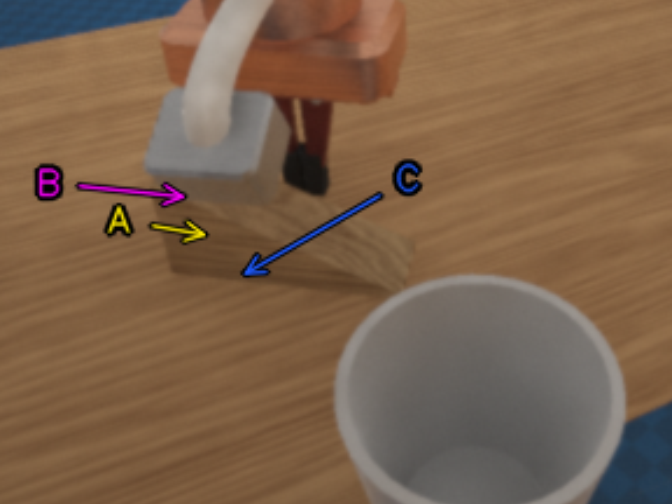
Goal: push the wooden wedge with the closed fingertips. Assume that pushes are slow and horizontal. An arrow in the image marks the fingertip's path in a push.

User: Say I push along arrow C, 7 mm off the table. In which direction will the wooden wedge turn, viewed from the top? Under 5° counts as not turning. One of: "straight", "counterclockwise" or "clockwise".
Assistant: clockwise
